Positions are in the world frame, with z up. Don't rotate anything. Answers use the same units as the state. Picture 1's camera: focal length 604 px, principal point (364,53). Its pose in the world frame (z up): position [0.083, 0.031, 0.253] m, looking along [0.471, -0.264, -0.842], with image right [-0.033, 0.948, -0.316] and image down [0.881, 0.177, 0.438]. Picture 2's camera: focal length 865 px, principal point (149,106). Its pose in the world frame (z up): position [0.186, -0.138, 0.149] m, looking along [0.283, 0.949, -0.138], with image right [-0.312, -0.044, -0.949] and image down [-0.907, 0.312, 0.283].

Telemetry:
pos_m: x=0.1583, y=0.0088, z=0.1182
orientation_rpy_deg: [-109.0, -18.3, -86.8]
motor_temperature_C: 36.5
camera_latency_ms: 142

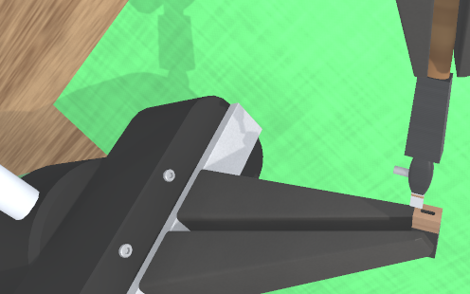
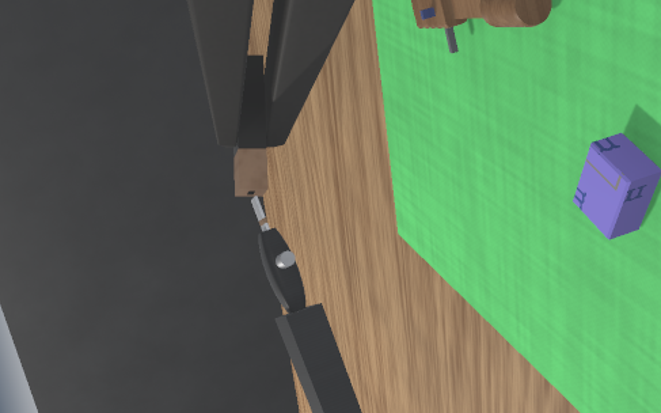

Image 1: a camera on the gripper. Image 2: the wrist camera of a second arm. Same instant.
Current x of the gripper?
0.1583
